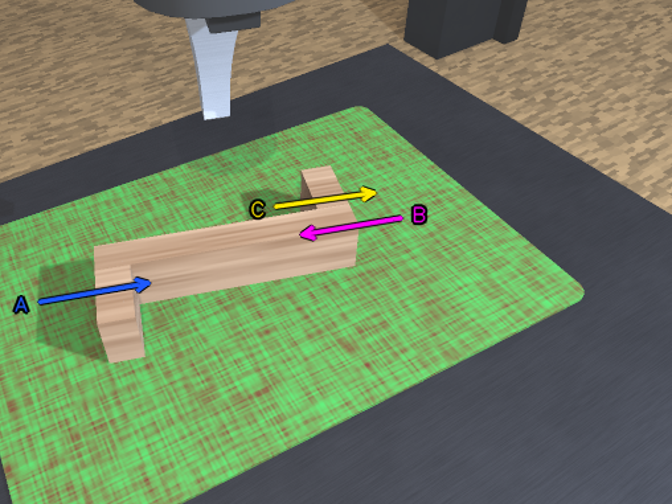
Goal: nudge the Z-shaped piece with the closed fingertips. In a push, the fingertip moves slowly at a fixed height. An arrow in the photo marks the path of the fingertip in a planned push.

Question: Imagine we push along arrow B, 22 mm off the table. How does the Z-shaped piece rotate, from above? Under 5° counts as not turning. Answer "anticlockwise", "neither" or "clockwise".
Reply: neither
